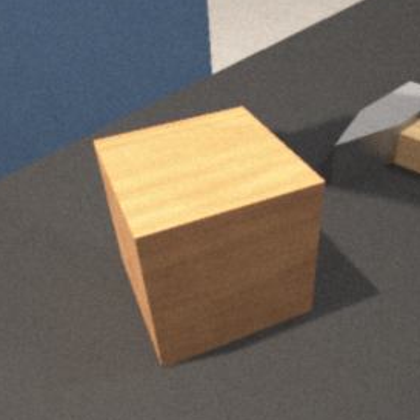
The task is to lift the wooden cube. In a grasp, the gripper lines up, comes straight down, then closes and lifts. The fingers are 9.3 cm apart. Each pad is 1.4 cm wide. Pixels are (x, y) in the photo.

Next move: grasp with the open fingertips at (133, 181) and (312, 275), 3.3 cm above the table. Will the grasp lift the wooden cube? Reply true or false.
true
